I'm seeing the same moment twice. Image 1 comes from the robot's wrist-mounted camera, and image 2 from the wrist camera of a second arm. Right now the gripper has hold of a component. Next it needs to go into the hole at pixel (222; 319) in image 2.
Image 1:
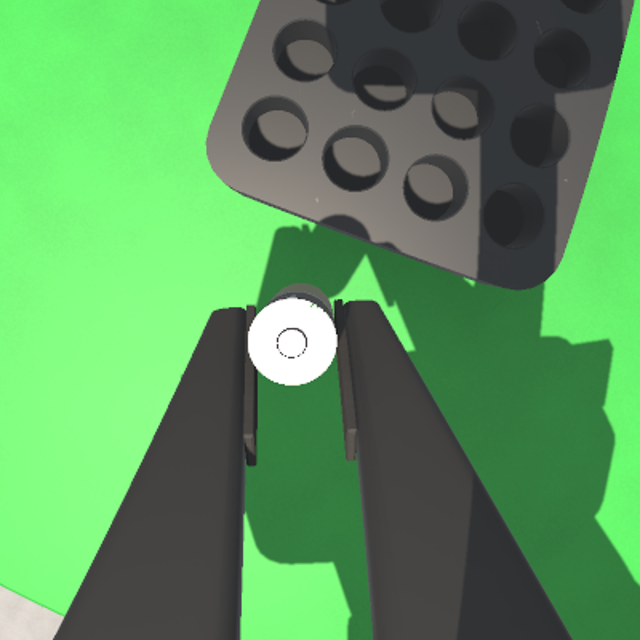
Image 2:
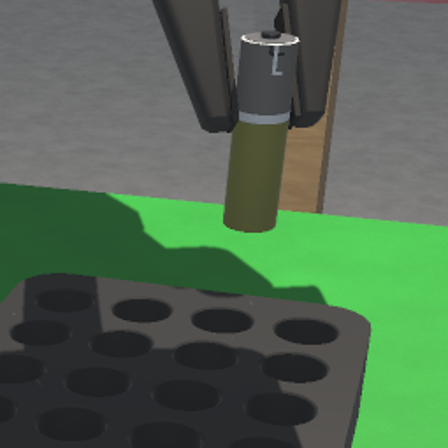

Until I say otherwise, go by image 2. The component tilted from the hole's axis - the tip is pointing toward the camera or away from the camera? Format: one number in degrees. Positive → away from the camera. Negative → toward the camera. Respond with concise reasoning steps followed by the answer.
Tip at [249, 224]
50 mm back along its center line: [270, 37]
If it were straight, that would be at [266, 37]
The difference has a component of 0.4 px away from the camera
At about 0.87 px/mm, that's 0.4 / 0.87 = 0.5 mm
Its top leans asin(0.5 / 50) = 1° that way, so its tip points toward the camera
Answer: -1
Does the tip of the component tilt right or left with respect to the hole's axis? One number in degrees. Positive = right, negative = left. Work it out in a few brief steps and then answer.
Tip at [249, 224]
50 mm back along its center line: [270, 37]
If it were straight, that would be at [266, 37]
The difference has a component of 4.3 px right
At about 4.06 px/mm, that's 4.3 / 4.06 = 1.1 mm
Its top leans asin(1.1 / 50) = 1° that way, so its tip points left
Answer: -1
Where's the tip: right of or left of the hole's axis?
Right
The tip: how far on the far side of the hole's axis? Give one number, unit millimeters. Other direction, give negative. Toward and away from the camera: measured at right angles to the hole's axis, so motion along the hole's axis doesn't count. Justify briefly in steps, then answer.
Tip at [249, 224], hole at [222, 319]
Gap along the axis ≈ 11.5 mm
Pushed straight in, it lands at [245, 263]
Its miss has a component of 57.2 px away from the camera
Scale that way ≈ 1.5 px/mm
Offset = 57.2 / 1.5 = 38.1 mm
Answer: 38.1
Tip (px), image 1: [300, 314]
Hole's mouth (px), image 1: [355, 158]
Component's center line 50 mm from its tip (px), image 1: [292, 342]
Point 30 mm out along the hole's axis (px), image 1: [365, 142]
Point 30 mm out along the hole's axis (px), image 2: [231, 206]
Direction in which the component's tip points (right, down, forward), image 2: [0.00, 0.87, 0.49]
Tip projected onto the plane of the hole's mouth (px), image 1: [300, 310]
